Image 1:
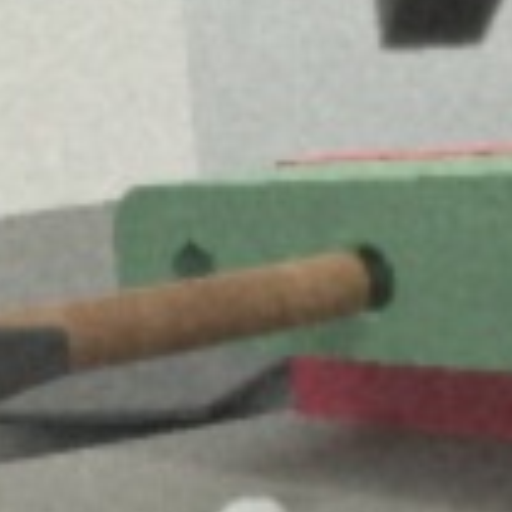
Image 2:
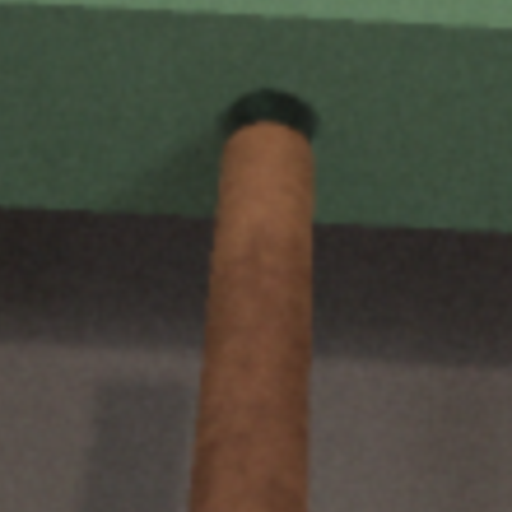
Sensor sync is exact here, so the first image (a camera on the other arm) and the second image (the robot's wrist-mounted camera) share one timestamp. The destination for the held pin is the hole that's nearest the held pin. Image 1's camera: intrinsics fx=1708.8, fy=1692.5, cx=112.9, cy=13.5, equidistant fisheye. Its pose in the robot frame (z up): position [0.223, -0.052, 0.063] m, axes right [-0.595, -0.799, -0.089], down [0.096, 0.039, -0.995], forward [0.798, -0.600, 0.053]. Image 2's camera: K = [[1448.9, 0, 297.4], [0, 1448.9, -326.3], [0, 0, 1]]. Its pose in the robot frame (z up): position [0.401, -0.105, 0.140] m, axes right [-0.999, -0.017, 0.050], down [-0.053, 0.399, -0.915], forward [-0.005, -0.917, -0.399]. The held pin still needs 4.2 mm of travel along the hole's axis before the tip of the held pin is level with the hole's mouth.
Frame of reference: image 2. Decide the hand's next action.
It's lined up and straight, so guide it straight in.
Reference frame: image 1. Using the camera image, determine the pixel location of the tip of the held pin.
(346, 284)
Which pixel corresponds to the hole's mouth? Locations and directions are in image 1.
(366, 281)
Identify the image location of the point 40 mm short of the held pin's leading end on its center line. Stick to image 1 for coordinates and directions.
(126, 327)
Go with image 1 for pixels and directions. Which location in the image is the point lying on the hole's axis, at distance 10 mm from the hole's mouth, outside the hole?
(317, 291)
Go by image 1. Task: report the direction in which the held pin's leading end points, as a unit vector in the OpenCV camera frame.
[0.80, -0.04, 0.60]
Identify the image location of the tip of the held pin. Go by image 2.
(267, 160)
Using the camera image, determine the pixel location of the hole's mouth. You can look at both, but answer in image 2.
(269, 133)
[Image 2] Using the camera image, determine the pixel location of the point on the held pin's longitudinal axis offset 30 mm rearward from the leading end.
(253, 408)
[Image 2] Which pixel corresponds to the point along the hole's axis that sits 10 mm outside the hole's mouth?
(265, 201)
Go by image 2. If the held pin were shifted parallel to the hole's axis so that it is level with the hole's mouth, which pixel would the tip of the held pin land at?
(269, 132)
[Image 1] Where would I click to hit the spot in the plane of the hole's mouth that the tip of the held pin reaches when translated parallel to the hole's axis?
(366, 280)
